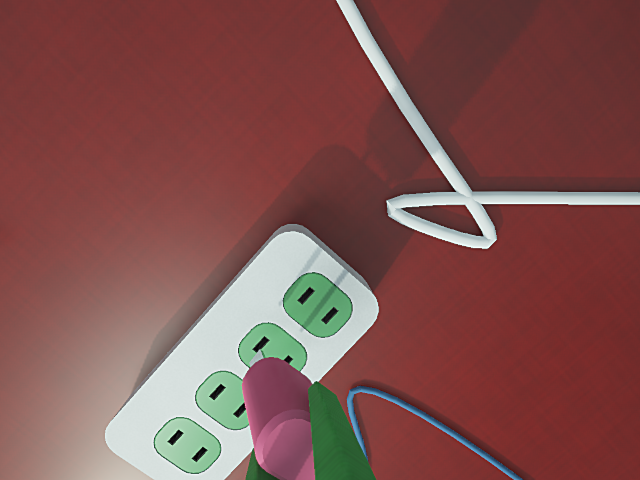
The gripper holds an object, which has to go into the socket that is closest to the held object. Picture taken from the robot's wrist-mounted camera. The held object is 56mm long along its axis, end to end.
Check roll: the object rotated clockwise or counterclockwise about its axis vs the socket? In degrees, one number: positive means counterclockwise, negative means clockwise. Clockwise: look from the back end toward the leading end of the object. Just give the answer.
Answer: 1

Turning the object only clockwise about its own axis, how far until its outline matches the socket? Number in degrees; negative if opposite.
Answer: 1

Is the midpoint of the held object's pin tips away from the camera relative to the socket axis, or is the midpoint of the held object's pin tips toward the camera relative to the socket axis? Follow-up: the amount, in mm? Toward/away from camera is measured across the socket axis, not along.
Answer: 0.6 mm toward

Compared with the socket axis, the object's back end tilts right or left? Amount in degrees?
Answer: 13 degrees right

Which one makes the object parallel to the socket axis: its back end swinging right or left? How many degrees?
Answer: 13 degrees left

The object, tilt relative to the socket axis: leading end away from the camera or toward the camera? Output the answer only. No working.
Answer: Away

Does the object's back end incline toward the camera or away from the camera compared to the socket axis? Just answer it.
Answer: Toward
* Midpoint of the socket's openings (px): [272, 354]
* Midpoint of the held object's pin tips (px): [269, 365]
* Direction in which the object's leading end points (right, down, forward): [-0.29, -0.11, 0.95]
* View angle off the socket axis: 27 degrees
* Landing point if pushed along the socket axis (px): [271, 352]
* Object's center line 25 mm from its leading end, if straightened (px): [263, 404]
